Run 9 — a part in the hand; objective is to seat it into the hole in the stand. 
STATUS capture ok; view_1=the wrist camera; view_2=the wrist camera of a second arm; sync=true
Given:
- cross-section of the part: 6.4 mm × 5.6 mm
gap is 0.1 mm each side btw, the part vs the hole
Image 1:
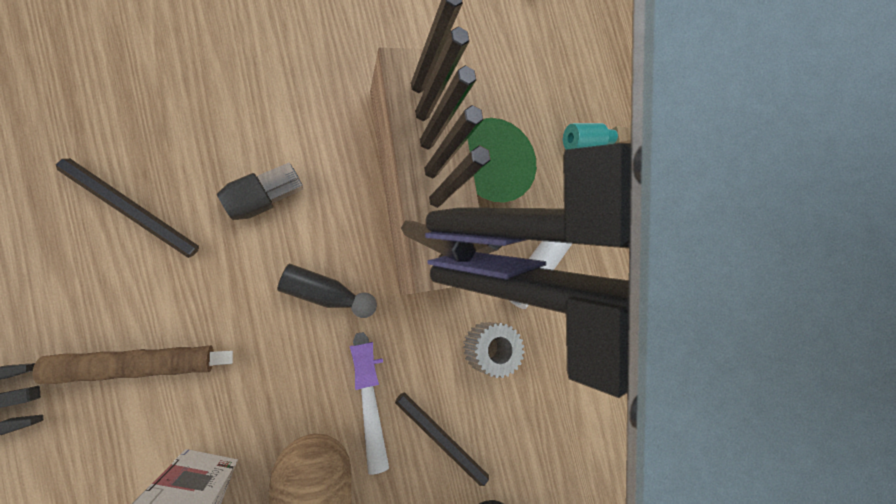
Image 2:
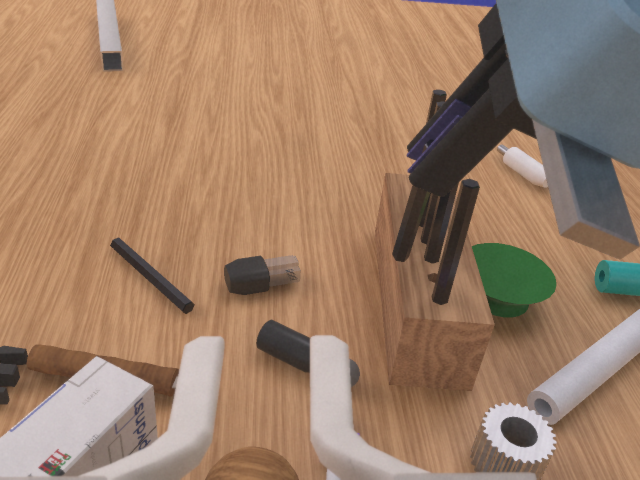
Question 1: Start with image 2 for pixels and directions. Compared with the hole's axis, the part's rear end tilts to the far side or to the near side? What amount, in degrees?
Near side, 16°
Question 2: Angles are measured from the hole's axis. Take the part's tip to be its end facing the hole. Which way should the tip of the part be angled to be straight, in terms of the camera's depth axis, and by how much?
Toward the camera, 16°
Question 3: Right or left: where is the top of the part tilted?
right
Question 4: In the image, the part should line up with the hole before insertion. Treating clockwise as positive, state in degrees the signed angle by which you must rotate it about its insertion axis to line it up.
+23°
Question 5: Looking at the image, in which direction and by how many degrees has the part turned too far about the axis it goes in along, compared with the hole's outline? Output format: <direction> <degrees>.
counterclockwise 23
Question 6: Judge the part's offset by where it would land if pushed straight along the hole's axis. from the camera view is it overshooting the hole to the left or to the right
to the left
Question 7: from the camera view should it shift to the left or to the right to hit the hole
to the right
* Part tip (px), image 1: [408, 228]
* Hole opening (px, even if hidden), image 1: [440, 229]
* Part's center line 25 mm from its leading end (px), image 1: [426, 235]
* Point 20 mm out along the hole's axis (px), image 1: [455, 219]
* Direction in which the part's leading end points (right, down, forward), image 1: [-0.32, -0.15, 0.93]
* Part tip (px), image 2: [400, 256]
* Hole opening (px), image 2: [435, 278]
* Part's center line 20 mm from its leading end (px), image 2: [410, 223]
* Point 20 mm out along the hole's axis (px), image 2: [446, 236]
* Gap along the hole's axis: 8.6 mm
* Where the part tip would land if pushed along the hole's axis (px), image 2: [396, 273]
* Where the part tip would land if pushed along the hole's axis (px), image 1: [404, 232]
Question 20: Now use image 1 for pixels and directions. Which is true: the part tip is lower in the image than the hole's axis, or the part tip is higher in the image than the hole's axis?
Lower
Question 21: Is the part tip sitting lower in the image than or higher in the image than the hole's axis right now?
Lower
